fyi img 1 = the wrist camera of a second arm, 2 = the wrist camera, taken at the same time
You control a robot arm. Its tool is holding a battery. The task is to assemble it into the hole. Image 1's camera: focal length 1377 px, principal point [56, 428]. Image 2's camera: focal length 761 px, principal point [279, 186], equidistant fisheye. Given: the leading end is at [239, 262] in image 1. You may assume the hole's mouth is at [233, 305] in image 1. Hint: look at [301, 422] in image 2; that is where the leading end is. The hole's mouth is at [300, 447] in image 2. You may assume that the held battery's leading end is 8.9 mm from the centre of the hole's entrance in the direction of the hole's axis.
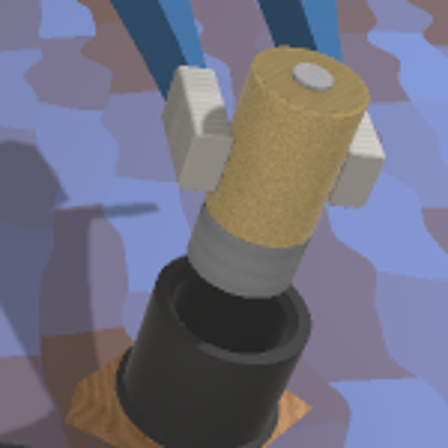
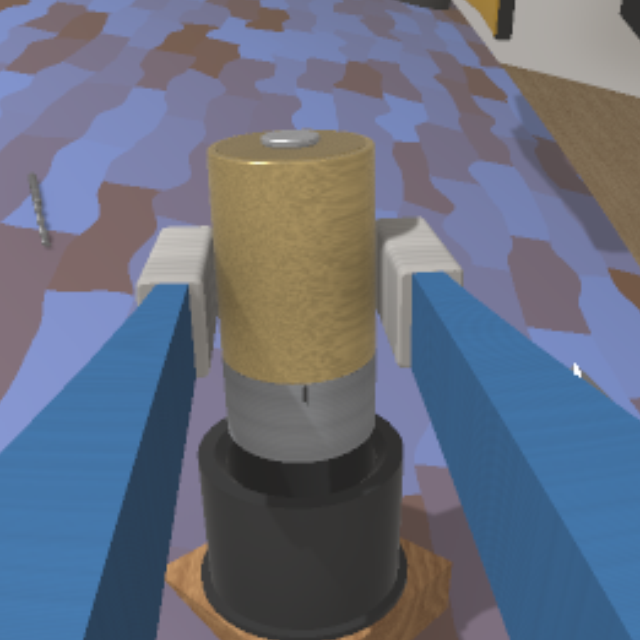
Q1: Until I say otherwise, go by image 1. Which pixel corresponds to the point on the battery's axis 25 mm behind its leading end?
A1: [273, 176]
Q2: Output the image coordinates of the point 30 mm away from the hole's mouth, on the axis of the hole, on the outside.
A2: [273, 207]
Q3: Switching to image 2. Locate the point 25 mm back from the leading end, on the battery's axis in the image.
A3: [296, 293]
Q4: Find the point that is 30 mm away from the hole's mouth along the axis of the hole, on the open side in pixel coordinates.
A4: [295, 301]
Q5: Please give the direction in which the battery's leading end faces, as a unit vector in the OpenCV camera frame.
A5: [0.04, 0.97, 0.25]
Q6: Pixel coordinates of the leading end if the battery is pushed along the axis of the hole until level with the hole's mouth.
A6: [302, 463]
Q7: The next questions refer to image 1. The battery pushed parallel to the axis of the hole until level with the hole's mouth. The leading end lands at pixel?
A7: [228, 290]
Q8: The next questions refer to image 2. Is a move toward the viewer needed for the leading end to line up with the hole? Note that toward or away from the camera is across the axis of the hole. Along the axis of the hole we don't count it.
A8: no
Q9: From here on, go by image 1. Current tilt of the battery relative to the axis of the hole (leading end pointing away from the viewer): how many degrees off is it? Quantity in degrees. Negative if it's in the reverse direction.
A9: -2
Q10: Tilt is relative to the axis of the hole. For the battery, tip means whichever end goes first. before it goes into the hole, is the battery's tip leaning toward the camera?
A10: yes
